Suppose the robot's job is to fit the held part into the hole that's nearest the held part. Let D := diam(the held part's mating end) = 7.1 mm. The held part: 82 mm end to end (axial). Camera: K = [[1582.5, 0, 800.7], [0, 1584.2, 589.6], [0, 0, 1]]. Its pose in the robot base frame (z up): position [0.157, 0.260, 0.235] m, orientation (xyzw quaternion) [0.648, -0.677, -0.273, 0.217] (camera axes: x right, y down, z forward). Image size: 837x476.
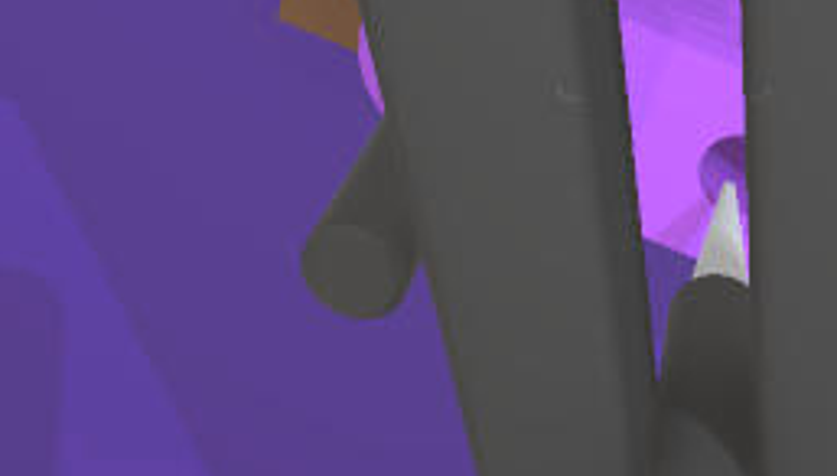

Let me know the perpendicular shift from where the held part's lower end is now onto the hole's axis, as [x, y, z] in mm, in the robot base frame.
[-0.1, -1.2, 0.0]
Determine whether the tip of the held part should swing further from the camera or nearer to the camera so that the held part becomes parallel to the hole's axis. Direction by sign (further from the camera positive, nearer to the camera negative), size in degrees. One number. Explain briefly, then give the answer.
Tip at [728, 187]
50 mm back along its center line: [709, 402]
If it were straight, that would be at [678, 432]
The difference has a component of 34.4 px nearer to the camera
At about 8.82 px/mm, that's 34.4 / 8.82 = 3.9 mm
Its tail end leans asin(3.9 / 50) = 4° that way, so its tip points further from the camera
Answer: -4
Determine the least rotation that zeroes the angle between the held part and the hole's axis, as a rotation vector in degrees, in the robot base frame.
[-4, -4, 0]
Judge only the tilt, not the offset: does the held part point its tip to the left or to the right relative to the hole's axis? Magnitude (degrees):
Left, 3 degrees
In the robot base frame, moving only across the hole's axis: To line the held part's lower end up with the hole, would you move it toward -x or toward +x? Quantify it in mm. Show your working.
Move to the right ≈ 1.2 mm, along [-0.27, -0.96, 0.00]
Move further from the camera ≈ -0.2 mm, along [-0.96, 0.27, 0.00]
x: 1.2 × -0.27 + -0.2 × -0.96 = -0.1 mm
Answer: -x, 0.1 mm
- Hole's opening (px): [741, 175]
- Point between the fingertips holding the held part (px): [707, 472]
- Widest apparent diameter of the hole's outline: 87 px
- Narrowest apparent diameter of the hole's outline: 79 px
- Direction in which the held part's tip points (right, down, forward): [0.00, -0.60, 0.80]
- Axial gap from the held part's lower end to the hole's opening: 3.1 mm
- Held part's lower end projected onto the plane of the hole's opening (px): [731, 175]
